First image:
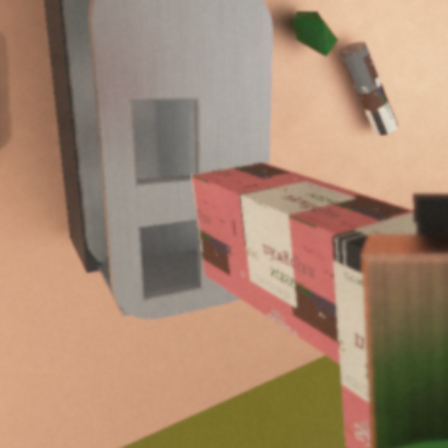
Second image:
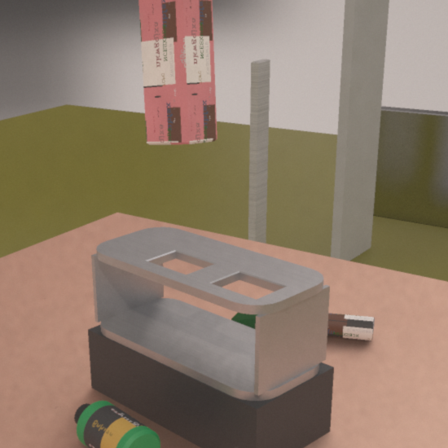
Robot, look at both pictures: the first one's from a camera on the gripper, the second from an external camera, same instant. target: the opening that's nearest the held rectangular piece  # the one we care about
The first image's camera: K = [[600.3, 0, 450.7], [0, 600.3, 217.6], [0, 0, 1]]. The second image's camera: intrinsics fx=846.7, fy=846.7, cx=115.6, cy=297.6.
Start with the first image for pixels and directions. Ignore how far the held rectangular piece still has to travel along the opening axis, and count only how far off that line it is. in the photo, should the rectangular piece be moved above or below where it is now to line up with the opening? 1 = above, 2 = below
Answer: 1
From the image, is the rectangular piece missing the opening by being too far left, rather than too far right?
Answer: Yes
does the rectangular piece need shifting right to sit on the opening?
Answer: yes
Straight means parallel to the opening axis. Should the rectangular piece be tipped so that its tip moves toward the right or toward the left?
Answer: Its tip should move toward the right.
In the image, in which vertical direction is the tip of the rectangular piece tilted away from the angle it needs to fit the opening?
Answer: Down
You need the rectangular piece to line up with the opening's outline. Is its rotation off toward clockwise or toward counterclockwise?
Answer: It's off toward counterclockwise.
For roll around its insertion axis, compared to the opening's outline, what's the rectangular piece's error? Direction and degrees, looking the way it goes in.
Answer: Counterclockwise 3°
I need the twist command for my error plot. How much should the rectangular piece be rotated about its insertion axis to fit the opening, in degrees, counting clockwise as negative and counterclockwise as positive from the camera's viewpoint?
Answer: -3°
